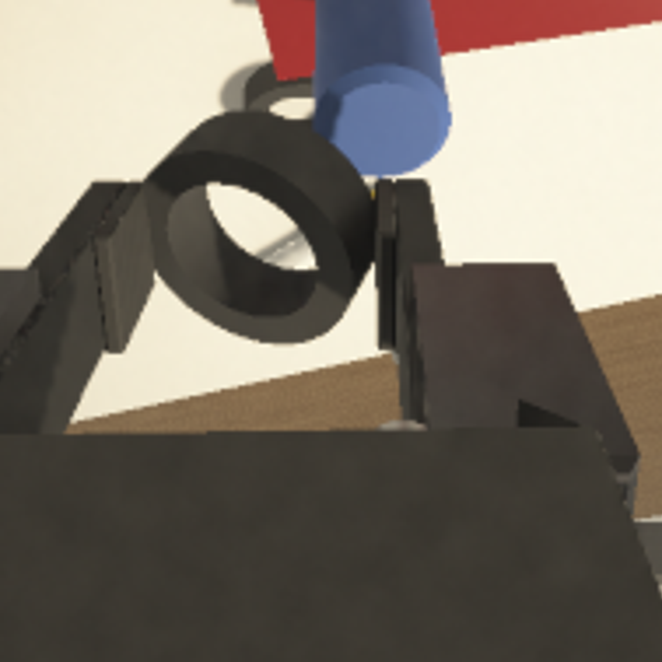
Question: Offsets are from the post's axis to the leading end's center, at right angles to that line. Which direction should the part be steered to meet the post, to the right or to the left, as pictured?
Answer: It should be steered to the right.
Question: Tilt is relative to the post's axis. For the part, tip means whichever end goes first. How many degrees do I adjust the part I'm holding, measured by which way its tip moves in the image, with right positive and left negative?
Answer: -23°
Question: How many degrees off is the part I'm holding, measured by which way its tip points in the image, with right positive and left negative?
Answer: 23°
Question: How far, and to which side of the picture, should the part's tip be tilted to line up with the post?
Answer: 23° to the left
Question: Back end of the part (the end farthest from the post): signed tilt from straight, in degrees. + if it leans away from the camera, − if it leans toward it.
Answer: -3°
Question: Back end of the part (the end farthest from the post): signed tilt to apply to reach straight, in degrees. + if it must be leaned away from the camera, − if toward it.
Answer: 3°
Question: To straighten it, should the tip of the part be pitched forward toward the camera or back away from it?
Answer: The tip should be pitched forward toward the camera.
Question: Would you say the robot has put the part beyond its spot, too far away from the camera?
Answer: Yes
